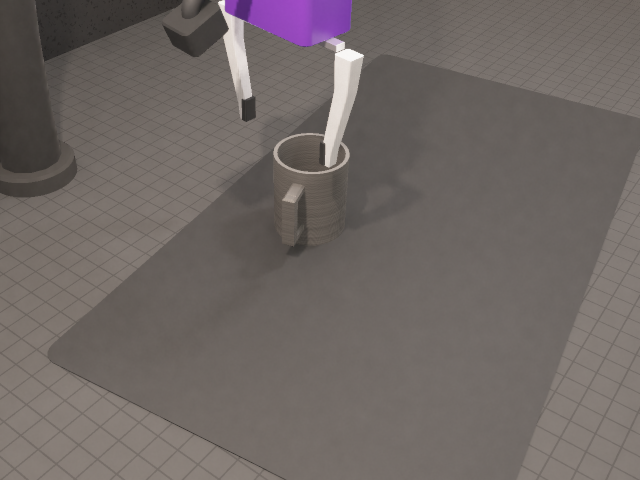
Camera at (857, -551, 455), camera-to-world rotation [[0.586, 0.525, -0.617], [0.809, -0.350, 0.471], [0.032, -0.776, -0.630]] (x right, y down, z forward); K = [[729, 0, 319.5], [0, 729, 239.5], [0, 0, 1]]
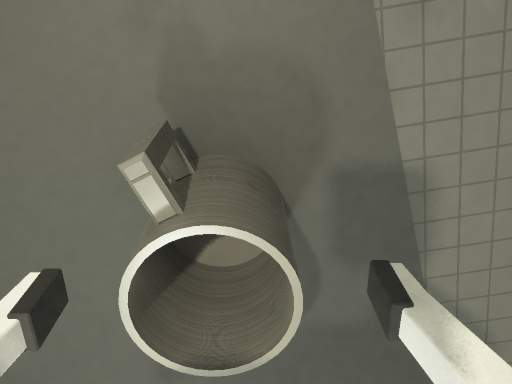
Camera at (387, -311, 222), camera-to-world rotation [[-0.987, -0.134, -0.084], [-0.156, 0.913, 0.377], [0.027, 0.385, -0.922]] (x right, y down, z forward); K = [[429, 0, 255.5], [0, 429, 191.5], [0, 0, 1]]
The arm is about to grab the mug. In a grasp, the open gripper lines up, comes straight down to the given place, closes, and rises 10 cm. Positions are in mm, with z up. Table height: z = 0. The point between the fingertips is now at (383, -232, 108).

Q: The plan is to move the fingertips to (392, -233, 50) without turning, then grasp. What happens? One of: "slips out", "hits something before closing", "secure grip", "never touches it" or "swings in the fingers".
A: secure grip
